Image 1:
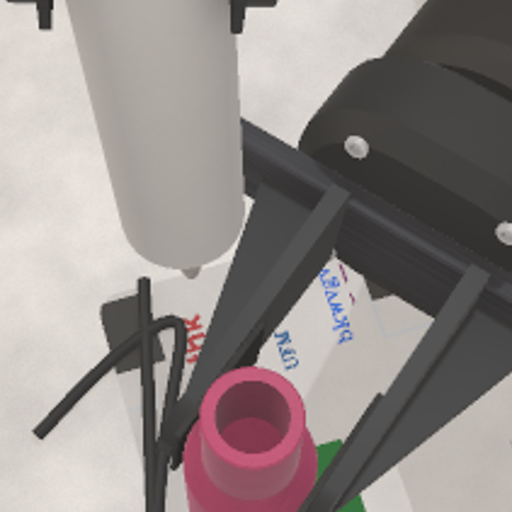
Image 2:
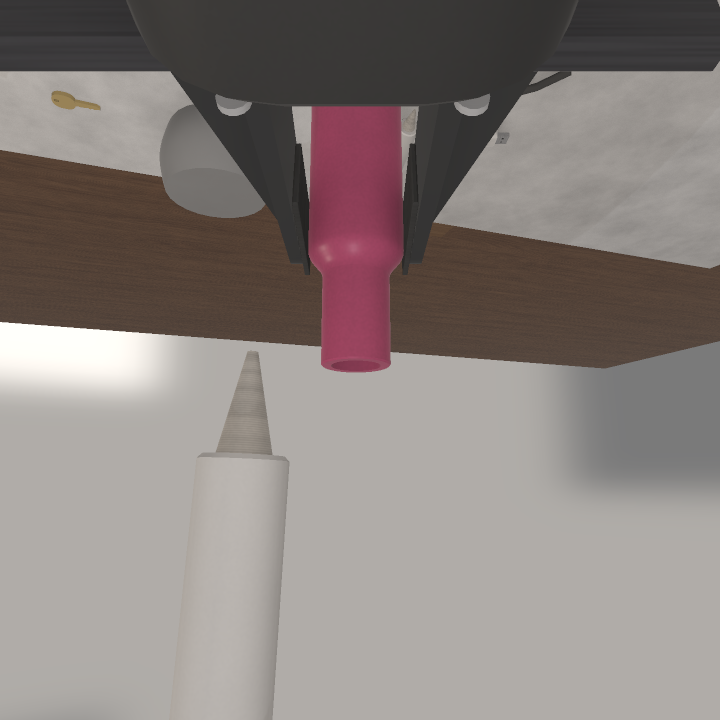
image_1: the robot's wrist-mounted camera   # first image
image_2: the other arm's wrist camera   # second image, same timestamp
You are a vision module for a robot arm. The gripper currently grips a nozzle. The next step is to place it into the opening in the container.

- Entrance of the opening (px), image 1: (252, 416)
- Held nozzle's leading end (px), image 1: (191, 272)
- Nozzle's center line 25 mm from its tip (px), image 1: (181, 207)
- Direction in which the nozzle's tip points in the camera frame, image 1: [0.09, 0.40, 0.91]
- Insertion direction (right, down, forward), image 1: [0.06, 0.38, 0.92]
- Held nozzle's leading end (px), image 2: (252, 352)
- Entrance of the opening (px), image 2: (355, 365)
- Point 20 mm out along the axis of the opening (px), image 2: (355, 447)
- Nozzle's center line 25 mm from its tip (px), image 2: (243, 467)
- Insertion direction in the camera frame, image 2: [0.00, -0.98, 0.22]
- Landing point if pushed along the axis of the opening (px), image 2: (252, 351)
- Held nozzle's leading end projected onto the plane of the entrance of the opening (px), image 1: (191, 272)
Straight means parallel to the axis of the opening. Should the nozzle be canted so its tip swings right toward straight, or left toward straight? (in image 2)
Left
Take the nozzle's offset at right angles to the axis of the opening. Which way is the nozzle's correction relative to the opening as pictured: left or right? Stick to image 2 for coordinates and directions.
Right
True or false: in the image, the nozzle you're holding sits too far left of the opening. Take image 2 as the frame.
True
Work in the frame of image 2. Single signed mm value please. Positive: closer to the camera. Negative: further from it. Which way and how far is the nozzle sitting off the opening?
13.0
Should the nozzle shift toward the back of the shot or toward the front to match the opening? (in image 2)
Toward the back
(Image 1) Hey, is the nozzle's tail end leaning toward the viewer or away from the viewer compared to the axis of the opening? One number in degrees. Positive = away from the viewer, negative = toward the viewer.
1
